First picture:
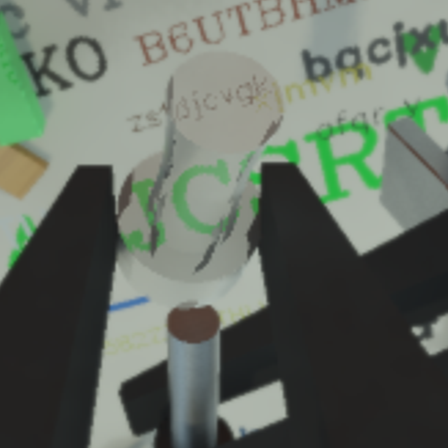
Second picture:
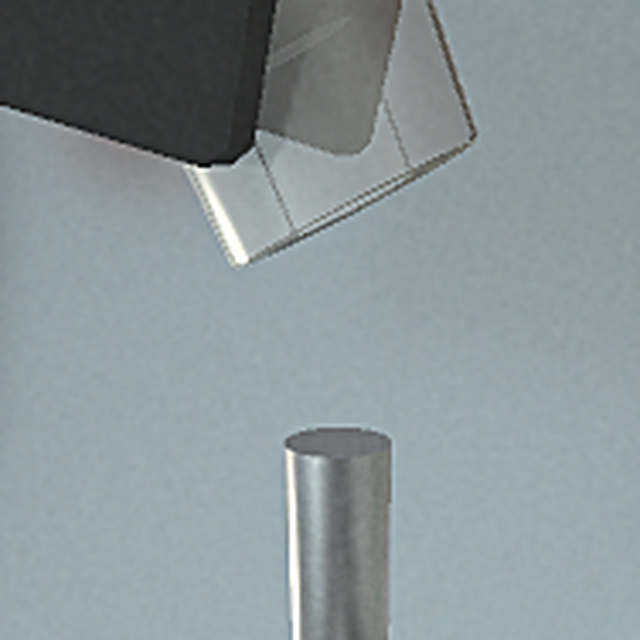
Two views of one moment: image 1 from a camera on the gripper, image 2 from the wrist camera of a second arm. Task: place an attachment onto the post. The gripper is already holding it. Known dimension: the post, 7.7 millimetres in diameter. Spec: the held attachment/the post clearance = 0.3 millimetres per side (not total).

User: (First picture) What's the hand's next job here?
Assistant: Tilt the attachment's rear end 7° left and 24° farther from the camera, pivoting on its leading end. Move the attachment 1.4 mm right and 0.8 mm closer to the camera. Then slide it straight on.
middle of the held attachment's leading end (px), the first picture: (181, 244)
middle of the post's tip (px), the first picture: (193, 321)
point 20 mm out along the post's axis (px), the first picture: (192, 217)
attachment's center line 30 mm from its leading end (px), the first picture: (217, 126)
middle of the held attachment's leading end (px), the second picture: (353, 205)
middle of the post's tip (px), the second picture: (337, 441)
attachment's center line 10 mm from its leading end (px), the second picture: (280, 27)
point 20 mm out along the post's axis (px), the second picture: (332, 101)
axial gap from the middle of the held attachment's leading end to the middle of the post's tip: 14.5 mm
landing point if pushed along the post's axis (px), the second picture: (354, 437)
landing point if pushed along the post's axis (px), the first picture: (183, 317)
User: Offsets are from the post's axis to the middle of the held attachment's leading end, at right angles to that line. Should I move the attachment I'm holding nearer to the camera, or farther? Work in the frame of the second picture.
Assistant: I should move it nearer.
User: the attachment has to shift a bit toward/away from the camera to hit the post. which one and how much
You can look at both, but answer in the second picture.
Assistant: toward, 1.1 mm
